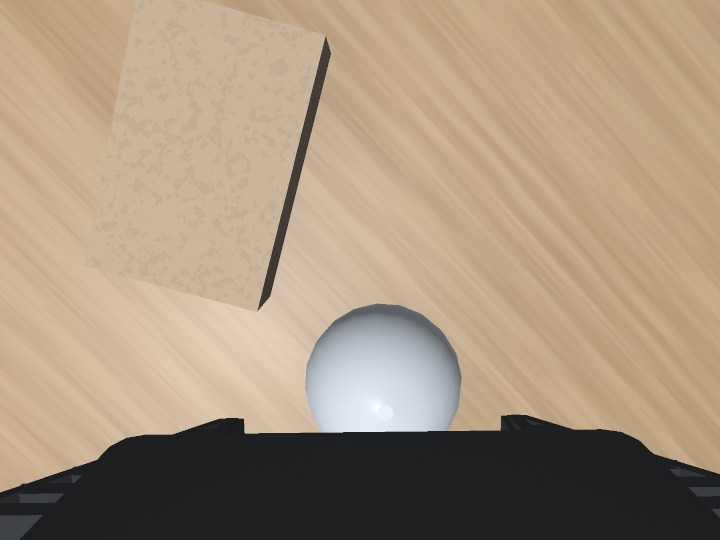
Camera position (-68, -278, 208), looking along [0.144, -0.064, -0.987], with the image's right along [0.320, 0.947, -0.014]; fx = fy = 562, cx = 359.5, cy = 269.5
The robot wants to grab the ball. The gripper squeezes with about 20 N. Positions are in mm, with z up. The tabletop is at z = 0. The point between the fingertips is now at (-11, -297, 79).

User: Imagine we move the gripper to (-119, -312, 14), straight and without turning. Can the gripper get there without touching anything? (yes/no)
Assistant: no

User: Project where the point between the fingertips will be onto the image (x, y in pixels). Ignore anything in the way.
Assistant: (223, 63)

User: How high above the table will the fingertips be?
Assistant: 14 mm
